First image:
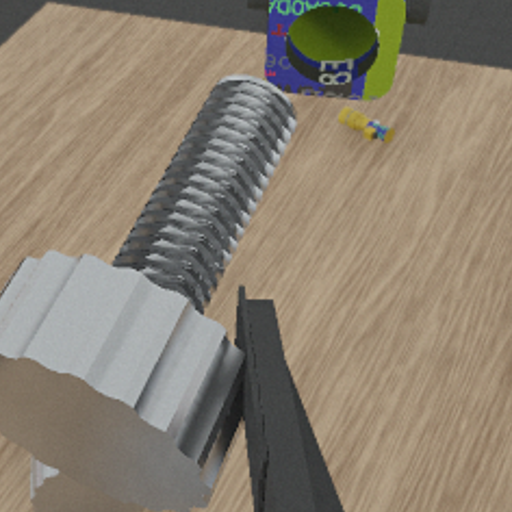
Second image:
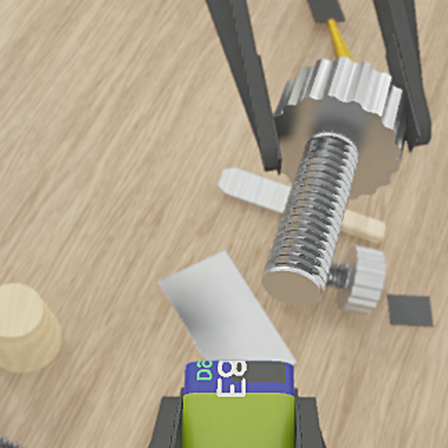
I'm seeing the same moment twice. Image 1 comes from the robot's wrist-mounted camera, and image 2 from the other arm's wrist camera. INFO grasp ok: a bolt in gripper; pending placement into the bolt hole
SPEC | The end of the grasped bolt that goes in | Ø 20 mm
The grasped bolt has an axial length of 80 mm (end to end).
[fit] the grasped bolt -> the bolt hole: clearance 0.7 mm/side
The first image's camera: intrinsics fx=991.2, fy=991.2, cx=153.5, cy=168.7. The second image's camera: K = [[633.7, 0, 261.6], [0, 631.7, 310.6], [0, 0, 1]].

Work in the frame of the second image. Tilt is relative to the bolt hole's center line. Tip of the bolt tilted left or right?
Left
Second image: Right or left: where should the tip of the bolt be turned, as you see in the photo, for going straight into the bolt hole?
right
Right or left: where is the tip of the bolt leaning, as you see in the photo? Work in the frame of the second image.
left
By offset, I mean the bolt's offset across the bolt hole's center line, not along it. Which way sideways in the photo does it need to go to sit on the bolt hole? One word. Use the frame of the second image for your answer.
left
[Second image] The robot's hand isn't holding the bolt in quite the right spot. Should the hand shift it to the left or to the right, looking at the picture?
It should shift it to the left.
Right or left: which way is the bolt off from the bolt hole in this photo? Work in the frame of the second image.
It's off to the right.
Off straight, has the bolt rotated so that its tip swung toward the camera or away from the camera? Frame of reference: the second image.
Toward the camera
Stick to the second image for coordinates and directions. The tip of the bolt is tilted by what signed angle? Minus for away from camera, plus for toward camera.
+11.9°
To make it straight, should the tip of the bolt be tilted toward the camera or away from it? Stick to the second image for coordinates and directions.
The tip should be tilted 11.9° away from the camera.
